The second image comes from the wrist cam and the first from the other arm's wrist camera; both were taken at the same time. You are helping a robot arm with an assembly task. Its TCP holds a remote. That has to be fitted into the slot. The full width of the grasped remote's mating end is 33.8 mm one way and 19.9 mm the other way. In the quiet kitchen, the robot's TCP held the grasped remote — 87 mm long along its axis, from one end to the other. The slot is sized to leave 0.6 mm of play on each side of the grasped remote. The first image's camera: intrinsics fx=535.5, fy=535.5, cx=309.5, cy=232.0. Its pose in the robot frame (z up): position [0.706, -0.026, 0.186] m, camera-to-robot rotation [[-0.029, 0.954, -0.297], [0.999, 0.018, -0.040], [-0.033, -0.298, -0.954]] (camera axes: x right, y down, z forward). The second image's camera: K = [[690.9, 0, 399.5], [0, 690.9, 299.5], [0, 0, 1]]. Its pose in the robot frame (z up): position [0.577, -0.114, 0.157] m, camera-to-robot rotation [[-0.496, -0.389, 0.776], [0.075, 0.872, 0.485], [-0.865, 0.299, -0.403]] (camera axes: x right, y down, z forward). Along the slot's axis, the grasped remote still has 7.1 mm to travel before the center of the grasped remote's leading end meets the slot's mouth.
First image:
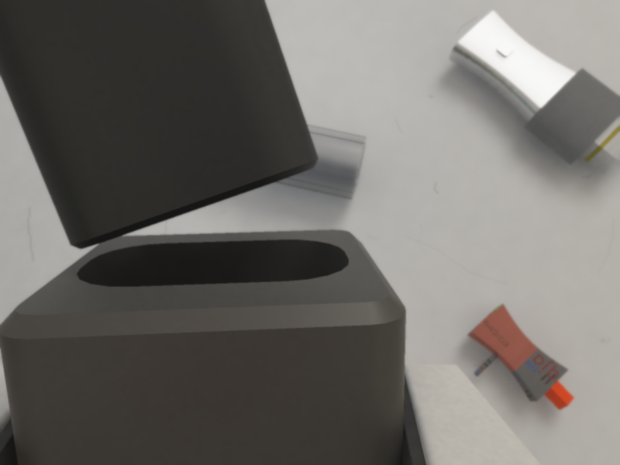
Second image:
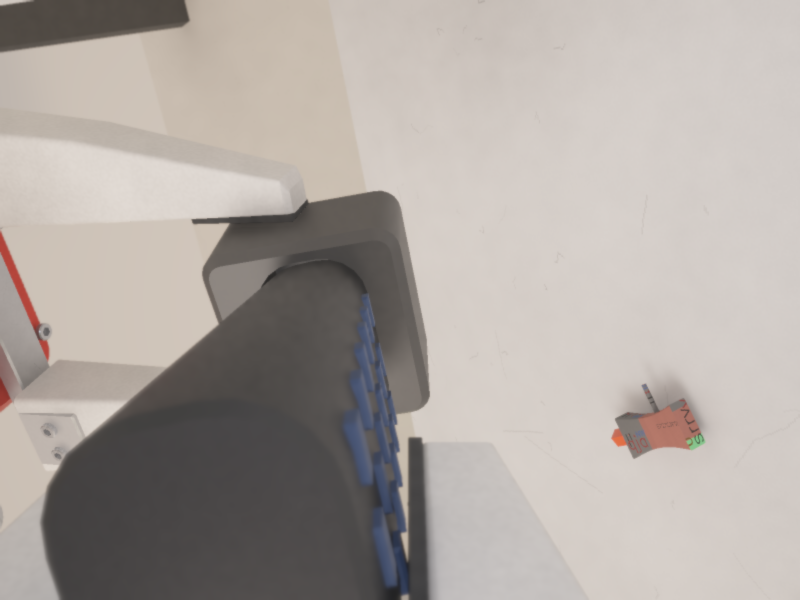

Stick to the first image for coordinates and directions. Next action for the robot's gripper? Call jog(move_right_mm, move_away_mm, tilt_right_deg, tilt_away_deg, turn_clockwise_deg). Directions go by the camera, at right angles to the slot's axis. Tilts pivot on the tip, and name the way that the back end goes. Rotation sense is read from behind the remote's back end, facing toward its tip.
jog(1.7, -2.0, 17, -8, 2)

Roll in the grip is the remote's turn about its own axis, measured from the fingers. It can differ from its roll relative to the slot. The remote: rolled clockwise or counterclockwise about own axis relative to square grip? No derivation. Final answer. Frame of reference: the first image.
Counterclockwise
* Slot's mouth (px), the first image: (218, 259)
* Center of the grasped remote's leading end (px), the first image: (201, 206)
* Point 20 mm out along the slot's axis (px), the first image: (209, 107)
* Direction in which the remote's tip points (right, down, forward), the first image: [0.33, 0.94, 0.13]
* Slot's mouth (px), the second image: (324, 340)
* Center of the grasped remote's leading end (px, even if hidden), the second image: (326, 349)
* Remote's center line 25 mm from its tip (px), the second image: (314, 387)
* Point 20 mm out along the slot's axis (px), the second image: (312, 399)
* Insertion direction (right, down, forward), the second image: [0.01, -0.47, 0.89]
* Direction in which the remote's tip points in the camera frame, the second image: [-0.03, -0.16, 0.99]
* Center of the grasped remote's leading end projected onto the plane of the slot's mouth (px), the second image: (330, 330)
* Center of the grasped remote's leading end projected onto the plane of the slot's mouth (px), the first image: (204, 256)
